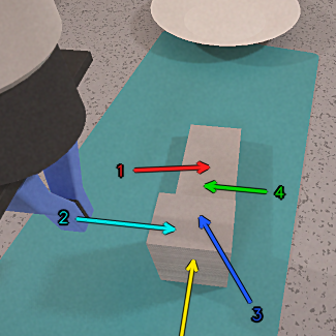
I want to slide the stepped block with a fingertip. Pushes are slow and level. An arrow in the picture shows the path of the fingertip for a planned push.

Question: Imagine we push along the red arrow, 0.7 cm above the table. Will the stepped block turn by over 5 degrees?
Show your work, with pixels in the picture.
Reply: The push goes from [135, 170] to [207, 167].
In the picture, it goes mostly right.
The center of mass is at [202, 210]. Projected to the push's height, it's at [202, 219].
The push's line passes above the center of mass.
Pushing right, above the center of mass, turns it clockwise.
Answer: Yes.
